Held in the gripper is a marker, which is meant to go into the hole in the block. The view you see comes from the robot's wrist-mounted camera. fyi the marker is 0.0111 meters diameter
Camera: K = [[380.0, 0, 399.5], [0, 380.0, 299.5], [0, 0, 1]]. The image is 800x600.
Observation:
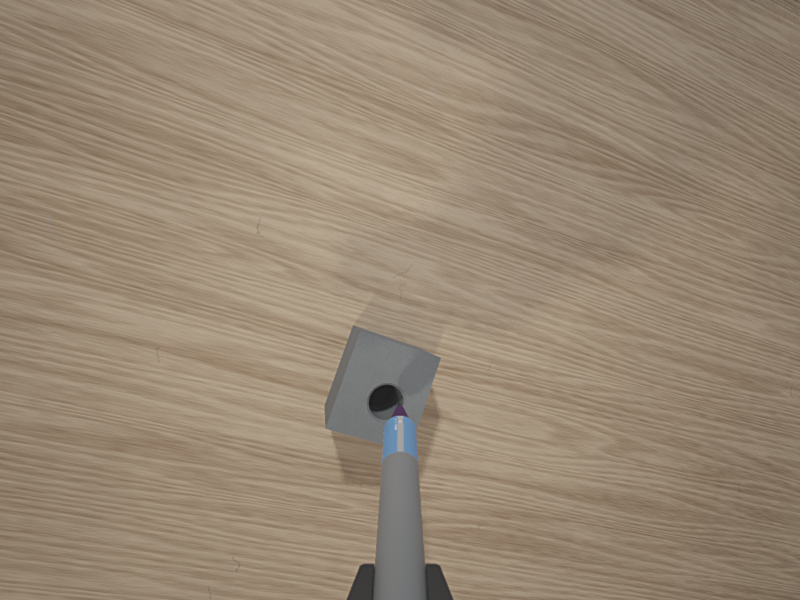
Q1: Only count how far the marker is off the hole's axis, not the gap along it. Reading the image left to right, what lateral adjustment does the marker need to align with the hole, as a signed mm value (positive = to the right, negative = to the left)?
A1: -4 mm

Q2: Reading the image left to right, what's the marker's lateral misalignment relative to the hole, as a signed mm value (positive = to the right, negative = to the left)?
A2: +4 mm

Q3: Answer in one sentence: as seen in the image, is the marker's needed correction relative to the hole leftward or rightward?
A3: Its needed correction is leftward.

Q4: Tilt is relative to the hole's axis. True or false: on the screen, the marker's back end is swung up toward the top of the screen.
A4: False

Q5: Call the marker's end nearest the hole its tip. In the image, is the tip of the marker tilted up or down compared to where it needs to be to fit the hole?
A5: up

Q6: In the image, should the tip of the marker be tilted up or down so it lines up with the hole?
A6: down

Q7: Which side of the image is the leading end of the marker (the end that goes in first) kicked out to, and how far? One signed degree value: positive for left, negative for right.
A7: -12°

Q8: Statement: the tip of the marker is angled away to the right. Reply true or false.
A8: true

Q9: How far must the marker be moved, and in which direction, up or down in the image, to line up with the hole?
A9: 1 mm down
